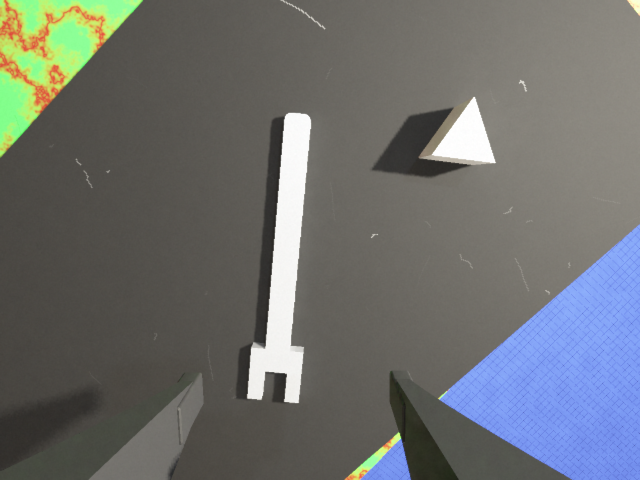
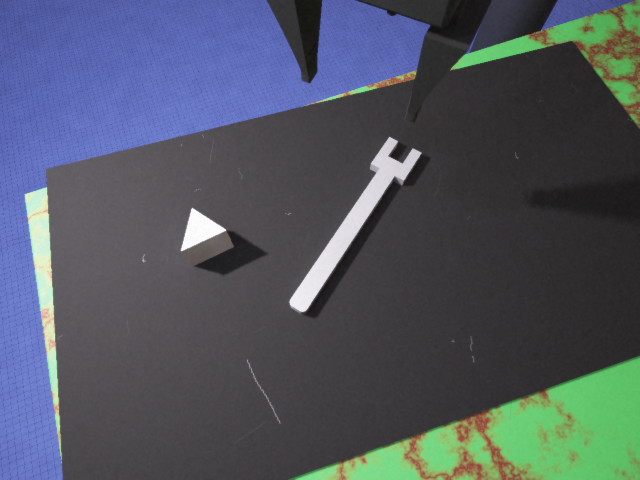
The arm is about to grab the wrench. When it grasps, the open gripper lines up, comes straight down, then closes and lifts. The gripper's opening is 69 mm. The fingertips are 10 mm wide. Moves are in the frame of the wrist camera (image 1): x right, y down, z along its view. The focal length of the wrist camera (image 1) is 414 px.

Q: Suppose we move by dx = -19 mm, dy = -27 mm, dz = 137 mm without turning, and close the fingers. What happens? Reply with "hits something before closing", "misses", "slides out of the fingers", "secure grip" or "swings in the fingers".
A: misses

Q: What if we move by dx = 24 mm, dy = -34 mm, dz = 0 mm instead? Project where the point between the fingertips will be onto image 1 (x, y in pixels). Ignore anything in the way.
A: (360, 294)

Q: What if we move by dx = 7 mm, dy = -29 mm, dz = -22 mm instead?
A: (315, 319)

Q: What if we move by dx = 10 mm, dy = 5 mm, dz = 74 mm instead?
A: (322, 349)

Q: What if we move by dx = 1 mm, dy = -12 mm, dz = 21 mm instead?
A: (301, 341)
